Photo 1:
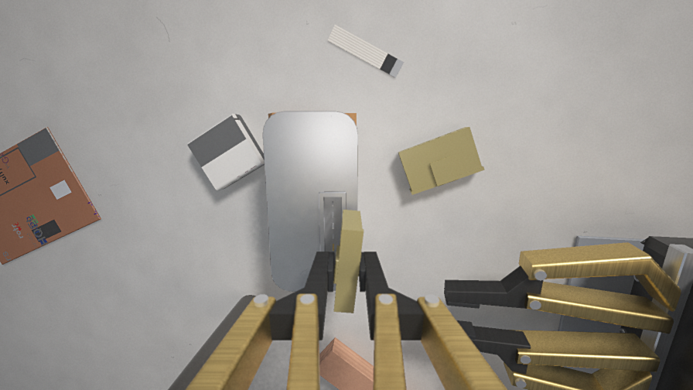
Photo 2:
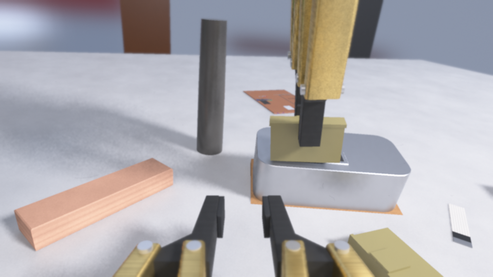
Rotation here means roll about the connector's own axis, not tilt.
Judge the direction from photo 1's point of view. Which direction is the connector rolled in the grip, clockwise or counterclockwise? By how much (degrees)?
clockwise, 5 deg

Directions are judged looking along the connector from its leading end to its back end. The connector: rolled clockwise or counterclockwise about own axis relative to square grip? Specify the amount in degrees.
counterclockwise, 5 deg

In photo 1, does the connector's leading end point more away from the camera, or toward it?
away
